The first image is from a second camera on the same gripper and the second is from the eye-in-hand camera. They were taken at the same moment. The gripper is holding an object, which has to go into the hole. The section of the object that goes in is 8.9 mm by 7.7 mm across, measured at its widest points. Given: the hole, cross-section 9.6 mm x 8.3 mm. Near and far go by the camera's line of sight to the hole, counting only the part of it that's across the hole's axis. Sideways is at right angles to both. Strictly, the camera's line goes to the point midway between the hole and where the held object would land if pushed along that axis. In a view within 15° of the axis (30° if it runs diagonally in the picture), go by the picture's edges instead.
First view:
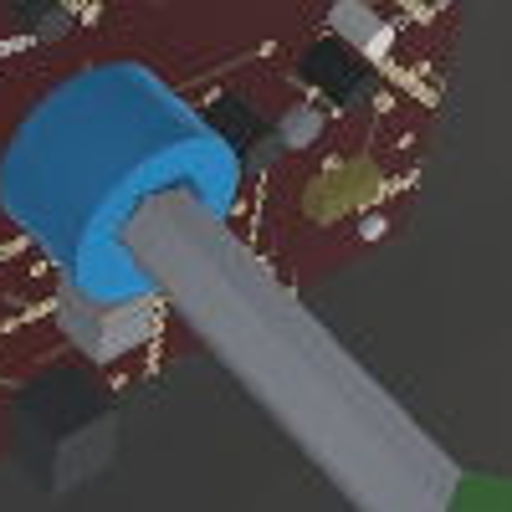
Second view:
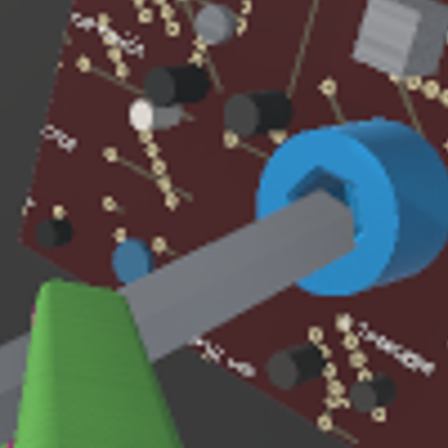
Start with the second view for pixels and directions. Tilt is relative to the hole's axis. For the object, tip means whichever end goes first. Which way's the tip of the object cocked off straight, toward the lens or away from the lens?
Away
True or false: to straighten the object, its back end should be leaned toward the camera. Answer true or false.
false
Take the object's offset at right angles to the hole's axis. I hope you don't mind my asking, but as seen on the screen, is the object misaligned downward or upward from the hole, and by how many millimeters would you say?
Downward, 1.4 mm
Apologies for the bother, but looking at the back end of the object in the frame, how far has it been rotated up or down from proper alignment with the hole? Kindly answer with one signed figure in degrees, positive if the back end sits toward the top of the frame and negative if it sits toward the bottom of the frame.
-8°
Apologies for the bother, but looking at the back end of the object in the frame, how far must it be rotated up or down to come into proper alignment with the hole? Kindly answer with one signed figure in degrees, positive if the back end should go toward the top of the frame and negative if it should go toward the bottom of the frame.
+8°
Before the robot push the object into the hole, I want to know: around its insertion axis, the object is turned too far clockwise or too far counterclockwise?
Too far clockwise
